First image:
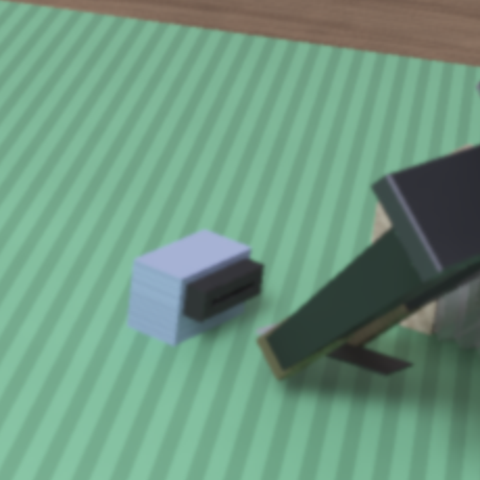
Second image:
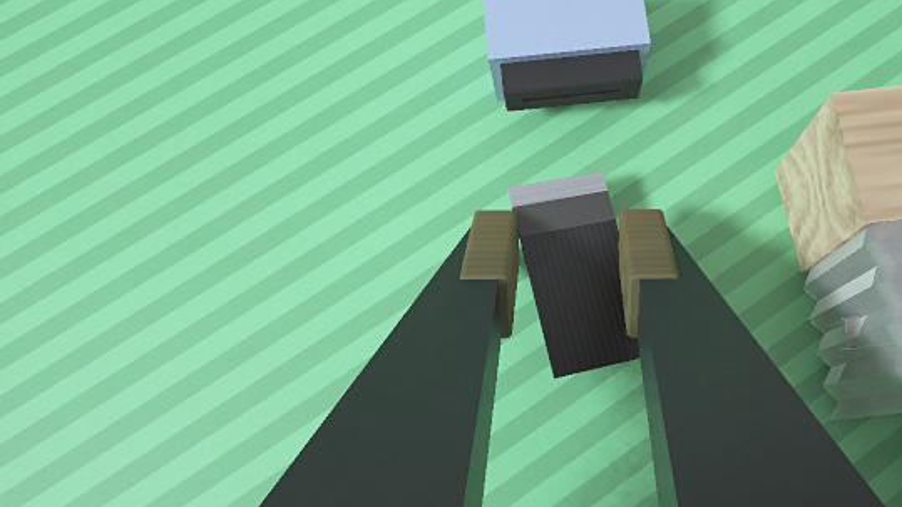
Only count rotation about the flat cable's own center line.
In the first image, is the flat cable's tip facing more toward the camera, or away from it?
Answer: away
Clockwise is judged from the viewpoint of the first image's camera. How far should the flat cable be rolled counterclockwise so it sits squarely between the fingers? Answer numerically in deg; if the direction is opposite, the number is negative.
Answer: 13
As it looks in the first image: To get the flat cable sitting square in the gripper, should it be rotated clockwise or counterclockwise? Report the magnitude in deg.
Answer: 13 degrees counterclockwise
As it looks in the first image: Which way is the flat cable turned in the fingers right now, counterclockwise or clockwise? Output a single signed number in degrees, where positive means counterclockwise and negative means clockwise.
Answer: -13
